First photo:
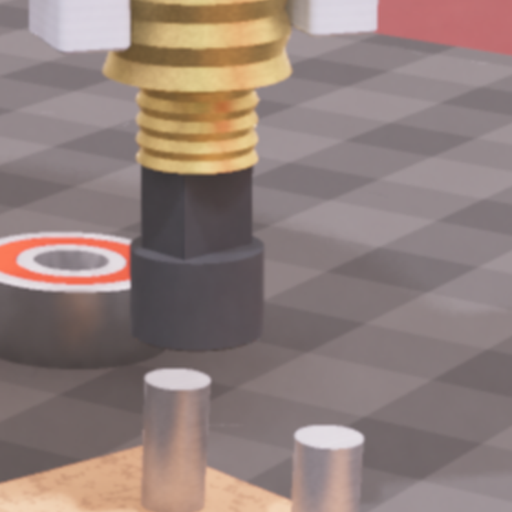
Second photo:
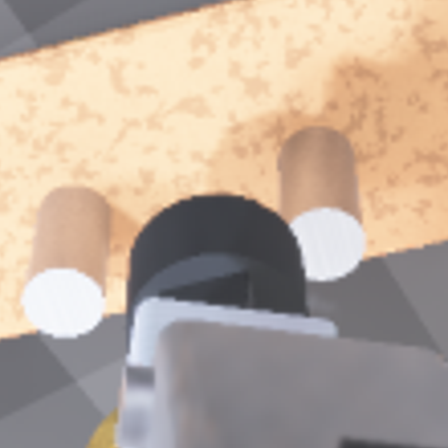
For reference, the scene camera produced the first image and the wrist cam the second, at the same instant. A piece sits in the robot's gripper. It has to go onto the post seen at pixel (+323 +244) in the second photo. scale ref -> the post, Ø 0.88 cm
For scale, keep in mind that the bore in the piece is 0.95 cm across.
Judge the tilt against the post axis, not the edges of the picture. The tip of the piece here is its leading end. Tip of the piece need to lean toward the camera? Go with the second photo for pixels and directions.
Yes

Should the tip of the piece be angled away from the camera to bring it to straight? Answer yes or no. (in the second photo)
no

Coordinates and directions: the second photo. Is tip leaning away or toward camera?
away

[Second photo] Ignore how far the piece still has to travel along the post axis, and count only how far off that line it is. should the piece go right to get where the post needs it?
yes

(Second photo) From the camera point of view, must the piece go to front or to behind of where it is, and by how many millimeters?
To behind, 4.1 mm

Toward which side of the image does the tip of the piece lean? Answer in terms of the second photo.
Left

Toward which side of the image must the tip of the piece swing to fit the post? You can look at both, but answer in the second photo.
Right
